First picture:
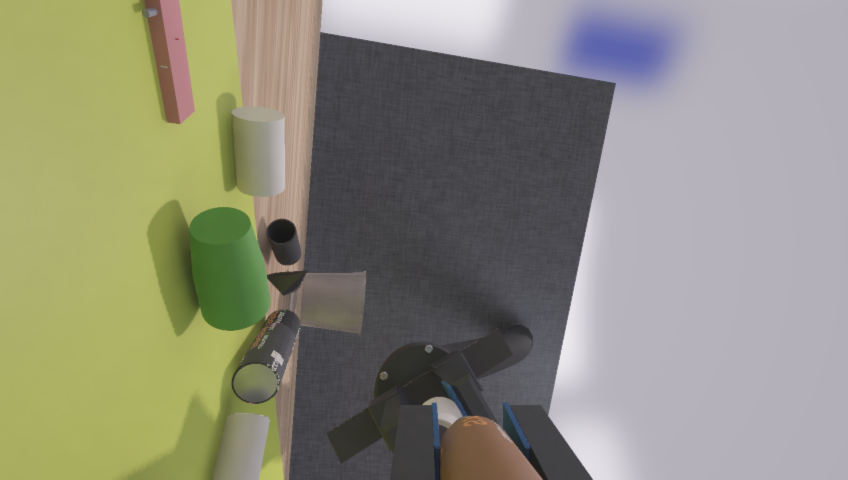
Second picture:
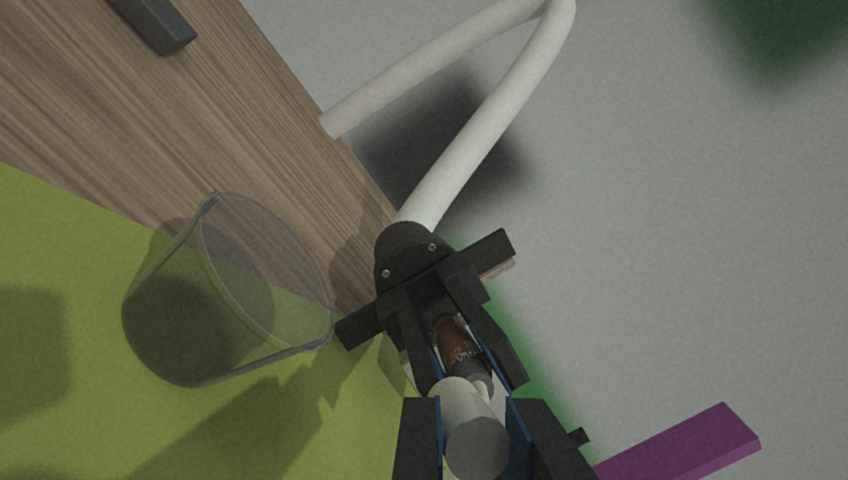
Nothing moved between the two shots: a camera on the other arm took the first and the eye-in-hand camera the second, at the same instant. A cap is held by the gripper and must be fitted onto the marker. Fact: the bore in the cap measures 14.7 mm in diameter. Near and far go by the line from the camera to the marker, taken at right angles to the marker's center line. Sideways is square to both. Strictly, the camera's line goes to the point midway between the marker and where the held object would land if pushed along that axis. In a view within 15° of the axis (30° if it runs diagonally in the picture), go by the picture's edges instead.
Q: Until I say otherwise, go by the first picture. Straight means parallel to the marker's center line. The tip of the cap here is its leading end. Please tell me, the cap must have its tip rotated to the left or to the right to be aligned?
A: To the right.
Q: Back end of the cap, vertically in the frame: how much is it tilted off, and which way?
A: 3.4°, up
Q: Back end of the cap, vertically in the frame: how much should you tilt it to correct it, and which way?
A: 3.4°, down
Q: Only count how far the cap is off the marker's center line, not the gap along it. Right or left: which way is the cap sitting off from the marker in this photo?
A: left
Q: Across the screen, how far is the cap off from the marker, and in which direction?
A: 9.4 mm to the left
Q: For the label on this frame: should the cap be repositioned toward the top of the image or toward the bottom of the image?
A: Top
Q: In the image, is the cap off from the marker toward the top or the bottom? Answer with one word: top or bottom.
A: bottom
